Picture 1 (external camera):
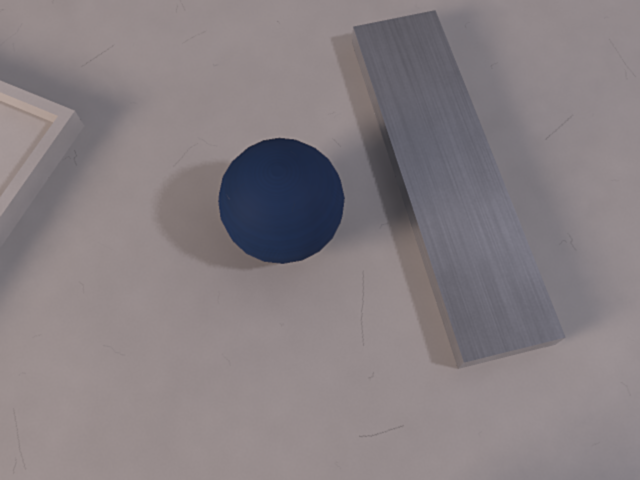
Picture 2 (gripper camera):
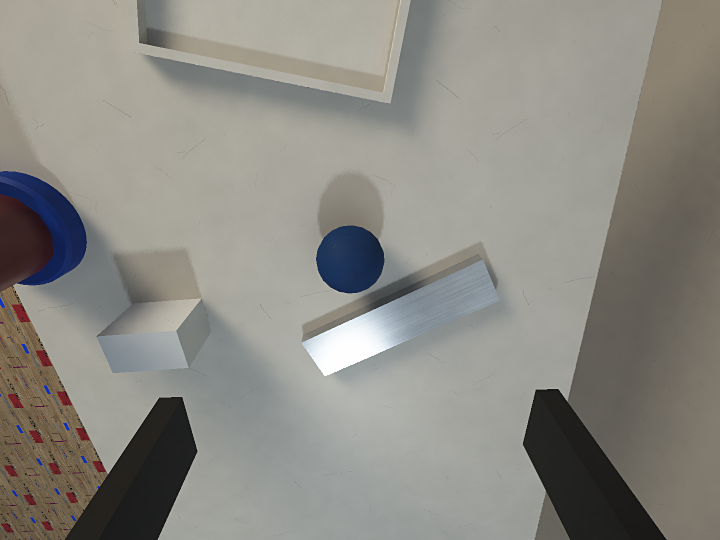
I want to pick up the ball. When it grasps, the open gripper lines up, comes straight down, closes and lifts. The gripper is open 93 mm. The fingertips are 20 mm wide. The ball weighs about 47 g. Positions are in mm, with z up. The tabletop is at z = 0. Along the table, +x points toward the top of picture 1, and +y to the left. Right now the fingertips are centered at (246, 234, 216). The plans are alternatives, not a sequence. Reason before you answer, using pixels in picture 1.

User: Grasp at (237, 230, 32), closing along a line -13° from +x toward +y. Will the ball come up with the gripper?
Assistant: Open fingertips: (187, 291) and (250, 98)
Their height above the table: 32 mm
Way in: clear.
The fingers overlap it by 16 mm from their tips.
They meet a corner or a slope.
That's too steep for friction to hold.
Answer: No.

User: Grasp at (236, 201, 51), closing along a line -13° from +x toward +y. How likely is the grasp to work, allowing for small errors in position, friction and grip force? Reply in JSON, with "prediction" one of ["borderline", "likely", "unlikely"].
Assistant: Open fingertips: (257, 278) and (315, 74)
Their height above the table: 51 mm
Way in: clear.
The fingers overlap it by 2 mm from their tips.
They meet a corner or a slope.
That's too steep for friction to hold.
Answer: {"prediction": "unlikely"}

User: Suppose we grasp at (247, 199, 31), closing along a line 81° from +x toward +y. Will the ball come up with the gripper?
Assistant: Open fingertips: (190, 154) and (404, 182)
Their height above the table: 31 mm
Way in: clear.
The fingers overlap it by 22 mm from their tips.
Width at the pads: 51 mm
Once gripped, the pads press on it about 20° from head-on.
Weight: about 47 g
Center of mass: (281, 201), 14 mm horizontally from the middle of where it's gripped
The pads can hold that.
Answer: Yes

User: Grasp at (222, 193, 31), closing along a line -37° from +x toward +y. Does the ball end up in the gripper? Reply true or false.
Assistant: Open fingertips: (237, 308) and (374, 143)
Their height above the table: 31 mm
Way in: clear.
The fingers overlap it by 22 mm from their tips.
Width at the pads: 49 mm
Once gripped, the pads press on it about 15° from head-on.
Weight: about 47 g
Center of mass: (281, 201), 16 mm horizontally from the middle of where it's gripped
The pads can hold that.
Answer: true

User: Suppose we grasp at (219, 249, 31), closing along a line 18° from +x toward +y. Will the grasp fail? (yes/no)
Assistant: Open fingertips: (149, 136) and (200, 334)
Their height above the table: 31 mm
Way in: clear.
Between the pads: nothing. They close 10 mm to the side of it.
Answer: yes
